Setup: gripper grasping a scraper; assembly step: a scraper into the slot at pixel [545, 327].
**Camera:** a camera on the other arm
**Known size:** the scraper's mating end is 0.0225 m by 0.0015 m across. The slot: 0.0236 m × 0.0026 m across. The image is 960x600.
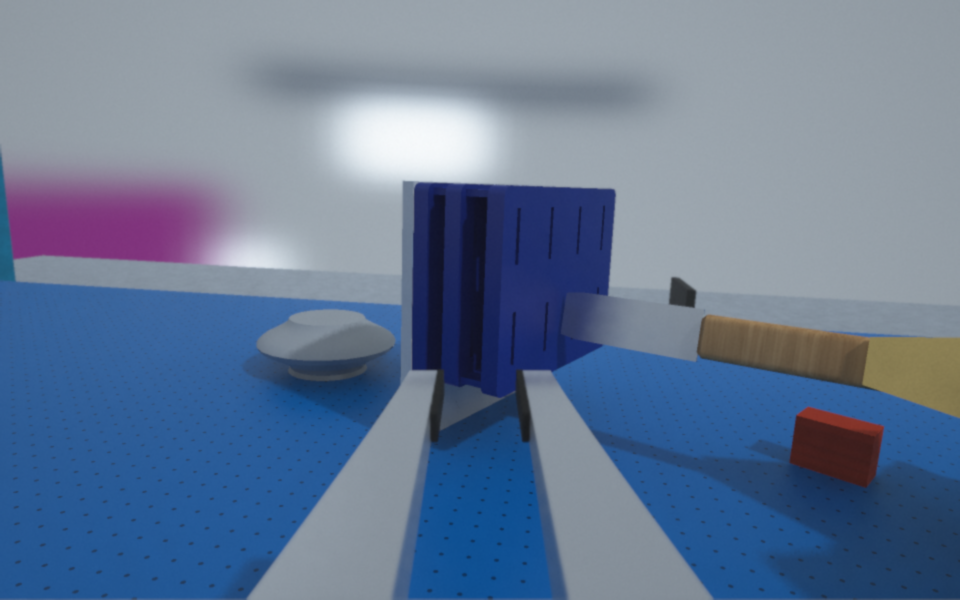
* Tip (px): [564, 313]
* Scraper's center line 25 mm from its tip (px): [613, 321]
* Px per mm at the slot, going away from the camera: 1.0
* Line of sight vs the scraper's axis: 65°
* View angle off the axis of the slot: 63°
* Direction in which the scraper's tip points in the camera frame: [-0.83, -0.14, 0.55]
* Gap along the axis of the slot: 2 mm
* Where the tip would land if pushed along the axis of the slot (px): [560, 312]
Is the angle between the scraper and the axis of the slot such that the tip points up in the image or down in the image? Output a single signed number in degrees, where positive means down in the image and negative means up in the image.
0
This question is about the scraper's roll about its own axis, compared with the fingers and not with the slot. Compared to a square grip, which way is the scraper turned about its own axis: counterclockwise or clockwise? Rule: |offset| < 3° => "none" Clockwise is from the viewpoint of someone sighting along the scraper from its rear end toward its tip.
none
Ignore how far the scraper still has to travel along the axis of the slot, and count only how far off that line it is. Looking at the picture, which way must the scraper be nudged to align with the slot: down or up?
Down
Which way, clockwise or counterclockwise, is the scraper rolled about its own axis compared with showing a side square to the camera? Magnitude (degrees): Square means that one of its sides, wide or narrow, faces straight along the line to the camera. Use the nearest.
2° counterclockwise
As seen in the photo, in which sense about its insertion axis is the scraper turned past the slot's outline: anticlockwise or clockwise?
clockwise
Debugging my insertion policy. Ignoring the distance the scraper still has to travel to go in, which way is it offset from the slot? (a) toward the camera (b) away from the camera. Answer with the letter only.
b
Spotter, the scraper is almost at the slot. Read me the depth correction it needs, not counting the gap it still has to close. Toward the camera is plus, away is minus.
+13 mm
